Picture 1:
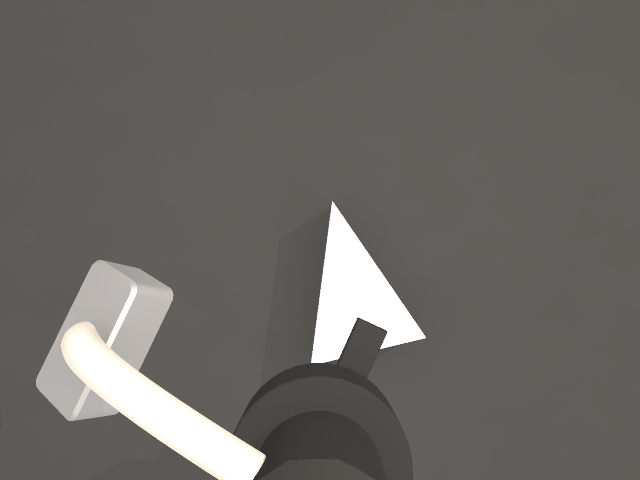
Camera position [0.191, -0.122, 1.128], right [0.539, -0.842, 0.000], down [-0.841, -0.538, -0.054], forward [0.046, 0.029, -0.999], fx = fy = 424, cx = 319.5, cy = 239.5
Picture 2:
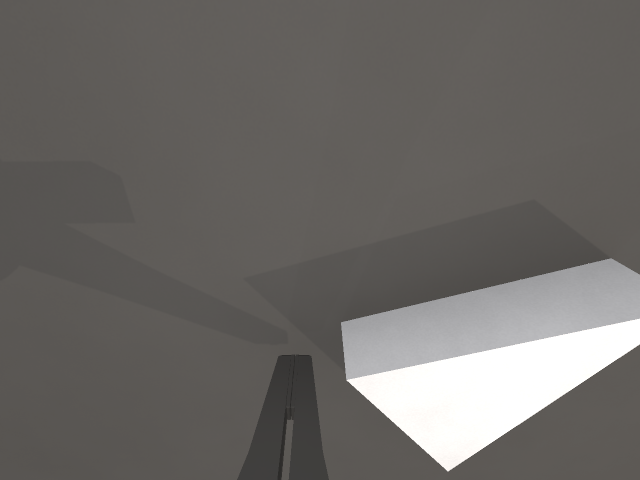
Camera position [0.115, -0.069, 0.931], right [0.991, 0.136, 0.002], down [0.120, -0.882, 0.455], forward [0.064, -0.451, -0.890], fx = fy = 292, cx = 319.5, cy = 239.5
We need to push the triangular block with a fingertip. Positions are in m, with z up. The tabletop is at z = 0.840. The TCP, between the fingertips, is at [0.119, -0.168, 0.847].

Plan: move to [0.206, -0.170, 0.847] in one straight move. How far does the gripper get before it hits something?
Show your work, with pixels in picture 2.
Path of the gripper's tip: [295, 360] to [495, 382]
Height above the table: 0.007 m to 0.007 m
After 0.021 m, a finger hits the triangular block at [375, 405].
Answer: About 0.021 m

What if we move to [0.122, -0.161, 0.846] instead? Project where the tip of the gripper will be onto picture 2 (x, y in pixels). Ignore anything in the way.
[304, 347]

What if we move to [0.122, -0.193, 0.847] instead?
[296, 399]
